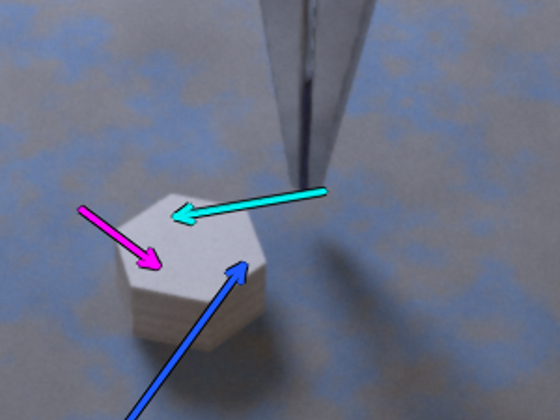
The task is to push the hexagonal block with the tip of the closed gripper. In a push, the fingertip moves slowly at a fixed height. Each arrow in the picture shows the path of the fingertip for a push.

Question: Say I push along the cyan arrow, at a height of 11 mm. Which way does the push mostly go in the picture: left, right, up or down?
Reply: left

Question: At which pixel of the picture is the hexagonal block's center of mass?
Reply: [189, 271]

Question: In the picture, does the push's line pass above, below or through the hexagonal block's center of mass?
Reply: Above it

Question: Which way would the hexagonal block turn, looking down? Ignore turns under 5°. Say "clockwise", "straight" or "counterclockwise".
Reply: counterclockwise
